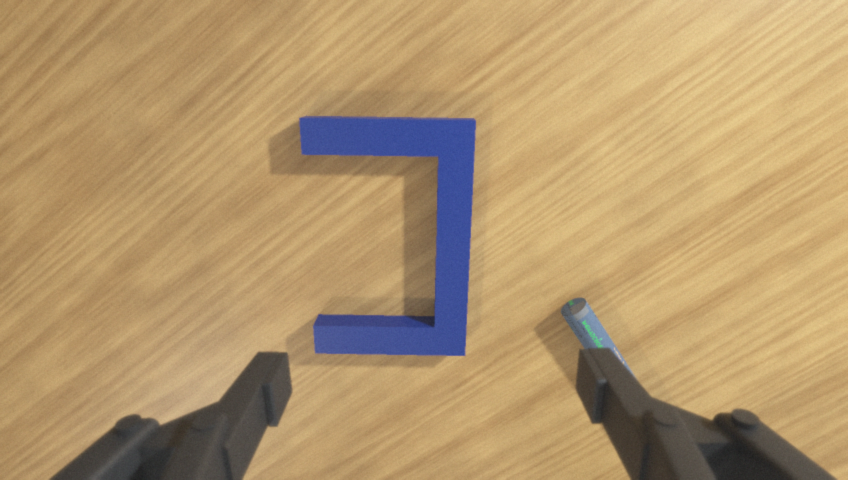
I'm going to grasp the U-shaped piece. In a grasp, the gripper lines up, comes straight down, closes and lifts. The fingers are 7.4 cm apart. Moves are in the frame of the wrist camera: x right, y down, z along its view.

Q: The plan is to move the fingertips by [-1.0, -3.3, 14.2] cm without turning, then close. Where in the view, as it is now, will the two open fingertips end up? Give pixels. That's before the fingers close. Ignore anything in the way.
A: [343, 242] and [477, 240]

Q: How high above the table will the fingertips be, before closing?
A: 0.7 cm

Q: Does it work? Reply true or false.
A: true

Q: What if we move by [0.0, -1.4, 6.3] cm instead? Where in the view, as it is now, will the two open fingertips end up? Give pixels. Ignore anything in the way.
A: [335, 292] and [525, 289]

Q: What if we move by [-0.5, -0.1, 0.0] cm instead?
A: [271, 368] and [557, 365]
